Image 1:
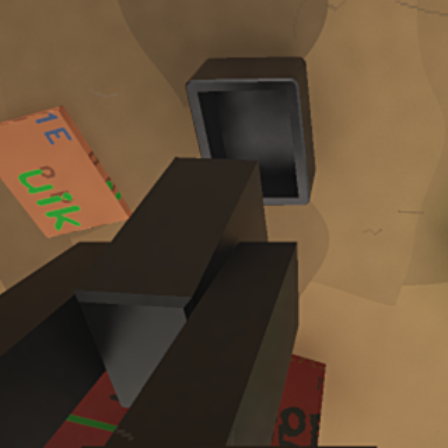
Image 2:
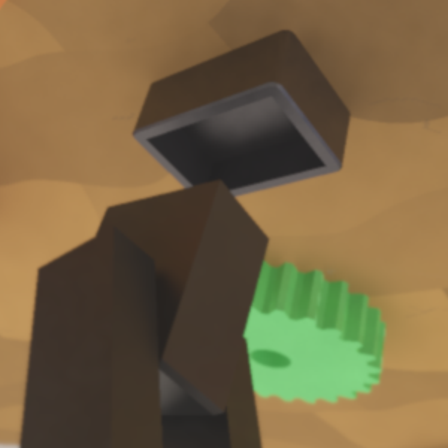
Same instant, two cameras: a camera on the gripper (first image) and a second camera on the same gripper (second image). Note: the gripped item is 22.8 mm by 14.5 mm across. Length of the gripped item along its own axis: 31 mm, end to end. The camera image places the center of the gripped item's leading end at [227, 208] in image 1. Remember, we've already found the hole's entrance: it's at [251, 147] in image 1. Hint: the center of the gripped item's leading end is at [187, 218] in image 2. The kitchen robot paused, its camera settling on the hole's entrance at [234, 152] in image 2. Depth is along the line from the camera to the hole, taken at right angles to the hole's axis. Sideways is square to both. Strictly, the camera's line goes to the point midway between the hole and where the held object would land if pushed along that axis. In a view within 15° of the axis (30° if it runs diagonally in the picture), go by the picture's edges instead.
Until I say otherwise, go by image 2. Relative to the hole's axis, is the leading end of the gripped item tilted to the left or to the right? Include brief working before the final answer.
Leading end at [187, 218]
10 mm back along its center line: [170, 269]
If it were straight, that would be at [172, 270]
The difference has a component of 2.6 px to the left
At about 6.53 px/mm, that's 2.6 / 6.53 = 0.4 mm
Its tail end leans asin(0.4 / 10) = 2° that way, so its leading end points to the right
Answer: right
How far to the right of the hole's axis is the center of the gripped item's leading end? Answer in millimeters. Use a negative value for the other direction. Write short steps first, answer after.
Leading end at [187, 218], hole at [234, 152]
Gap along the axis ≈ 14.0 mm
Pushed straight in, it lands at [207, 151]
Its miss has a component of 25.9 px to the left
Scale that way ≈ 5.91 px/mm
Offset = 25.9 / 5.91 = 4.4 mm
Answer: -4.4
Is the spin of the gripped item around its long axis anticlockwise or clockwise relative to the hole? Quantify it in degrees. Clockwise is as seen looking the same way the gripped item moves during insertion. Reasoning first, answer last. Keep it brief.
Across its leading end, its midline runs from [165, 193] to [209, 241]
Matched to the hole, that would run from [164, 193] to [210, 241]
So it's rolled about 2° clockwise
Answer: clockwise, 2 degrees
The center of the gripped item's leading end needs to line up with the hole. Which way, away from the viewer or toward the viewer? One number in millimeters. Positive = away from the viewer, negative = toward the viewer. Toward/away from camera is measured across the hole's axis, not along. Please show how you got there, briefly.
Image 2: leading end at [187, 218], hole at [234, 152]
Image 1: leading end at [227, 208], hole at [251, 147]
Let g be the gap along the axis, d the offset away from image 2's camera, and s the offset to the right in image 2
s ≈ -4.4 mm
In image 2 it looks 12.0 mm out along the axis: 0.78 g + 0.63 d + 0.01 s = 12.0
In image 1 it looks 0.4 mm across the axis (right is positive): 0.95 d + 0.31 s = 0.4
Solving: g = 13.9 mm, d = 1.9 mm
Answer: -1.9
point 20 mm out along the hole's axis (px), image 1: [224, 210]
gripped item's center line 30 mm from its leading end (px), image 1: [153, 354]
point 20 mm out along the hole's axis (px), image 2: [207, 251]
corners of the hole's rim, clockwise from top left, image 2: [145, 139], [271, 96], [326, 166], [203, 197]
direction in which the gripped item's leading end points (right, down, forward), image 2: [0.28, -0.79, 0.54]
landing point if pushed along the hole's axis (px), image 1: [245, 165]
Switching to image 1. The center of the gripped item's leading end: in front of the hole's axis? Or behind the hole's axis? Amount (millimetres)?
behind, 4.7 mm
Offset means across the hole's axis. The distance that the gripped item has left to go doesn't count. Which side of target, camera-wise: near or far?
Far.
